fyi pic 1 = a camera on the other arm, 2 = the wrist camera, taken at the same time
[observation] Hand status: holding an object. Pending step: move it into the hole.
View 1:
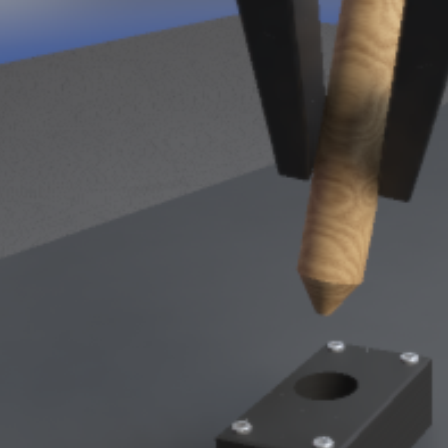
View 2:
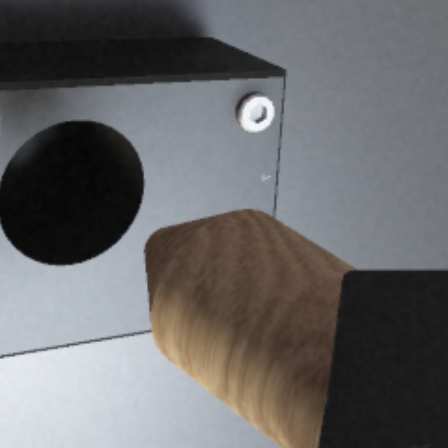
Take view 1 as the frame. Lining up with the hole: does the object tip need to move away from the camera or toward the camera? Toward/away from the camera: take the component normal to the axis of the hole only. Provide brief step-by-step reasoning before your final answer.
View 1: tip at x=322, y=313, hole at x=326, y=386
View 2: tip at x=160, y=244, hole at x=73, y=193
Let g be the gap along the axis, d the offset away from view 1's camera, and s the offset to the right in view 1
s ≈ 0.2 mm
In view 1 it looks 21.4 mm out along the axis: 0.9 g + 0.44 d = 21.4
In view 2 it looks -1.5 mm across the axis (down is positive): -0.93 d + 0.36 s = -1.5
Solving: g = 23.0 mm, d = 1.7 mm
So: Toward

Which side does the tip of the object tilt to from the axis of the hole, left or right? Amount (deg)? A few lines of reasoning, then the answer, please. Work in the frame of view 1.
Tip at x=322, y=313
50 mm back along its center line: x=353, y=139
If it were straight, that would be at x=313, y=140
The difference has a component of 41.1 px right
At about 3.65 px/mm, that's 41.1 / 3.65 = 11.3 mm
Its rear end leans asin(11.3 / 50) = 13° that way, so its tip points left
So: Left, 13 degrees

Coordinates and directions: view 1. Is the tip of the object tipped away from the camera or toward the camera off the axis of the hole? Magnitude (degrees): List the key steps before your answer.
If it were straight, the object would be seen about 68° from end-on
It's seen about 75° from end-on
Its rear end leans 75 - 68 = 7° away from the camera, so its tip points toward the camera
So: Toward, 7 degrees
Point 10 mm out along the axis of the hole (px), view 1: x=324, y=355
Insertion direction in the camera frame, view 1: [0.04, 0.85, 0.52]
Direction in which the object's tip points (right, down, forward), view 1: [-0.18, 0.90, 0.39]
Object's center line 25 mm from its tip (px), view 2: x=302, y=343
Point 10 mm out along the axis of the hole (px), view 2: x=103, y=217
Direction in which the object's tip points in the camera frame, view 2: [-0.73, -0.35, 0.58]
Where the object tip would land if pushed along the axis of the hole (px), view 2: x=85, y=188
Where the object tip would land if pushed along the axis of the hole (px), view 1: x=326, y=383

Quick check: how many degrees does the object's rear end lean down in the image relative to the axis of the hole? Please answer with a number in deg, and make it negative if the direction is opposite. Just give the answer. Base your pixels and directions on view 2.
10

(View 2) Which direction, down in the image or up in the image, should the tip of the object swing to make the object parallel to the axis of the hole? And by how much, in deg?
Down, 10 degrees
